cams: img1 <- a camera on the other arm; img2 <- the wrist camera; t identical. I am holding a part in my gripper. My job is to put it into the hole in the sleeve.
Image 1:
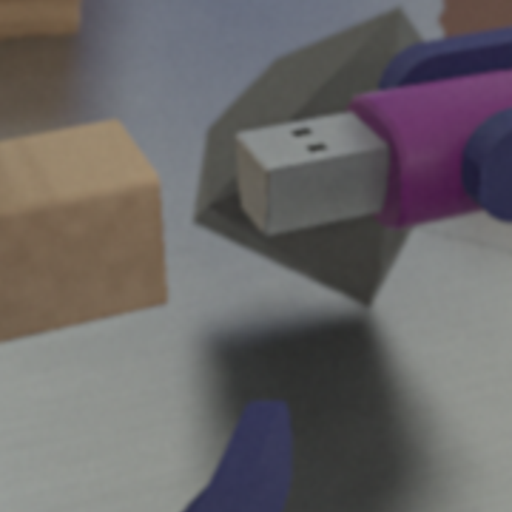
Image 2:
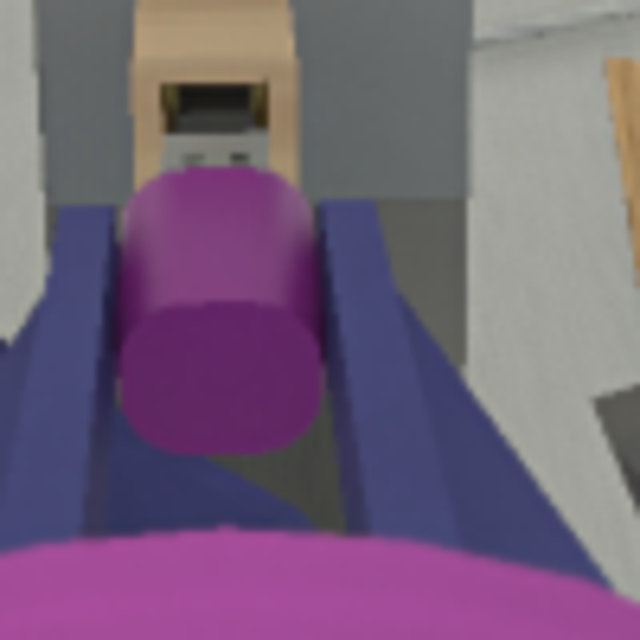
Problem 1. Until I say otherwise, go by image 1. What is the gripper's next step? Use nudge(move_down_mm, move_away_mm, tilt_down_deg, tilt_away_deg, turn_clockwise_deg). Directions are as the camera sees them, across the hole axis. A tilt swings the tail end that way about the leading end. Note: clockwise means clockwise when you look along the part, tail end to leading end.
nudge(0.0, 0.0, 0, 0, 0)
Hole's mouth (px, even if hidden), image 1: (140, 209)
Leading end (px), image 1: (251, 187)
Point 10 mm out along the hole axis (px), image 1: (246, 188)
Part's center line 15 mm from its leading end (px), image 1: (399, 157)
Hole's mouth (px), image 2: (215, 128)
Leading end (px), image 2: (216, 176)
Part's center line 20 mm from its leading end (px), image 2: (218, 285)
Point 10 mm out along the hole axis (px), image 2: (216, 174)
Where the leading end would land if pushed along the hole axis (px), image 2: (214, 128)
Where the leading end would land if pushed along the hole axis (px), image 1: (141, 210)
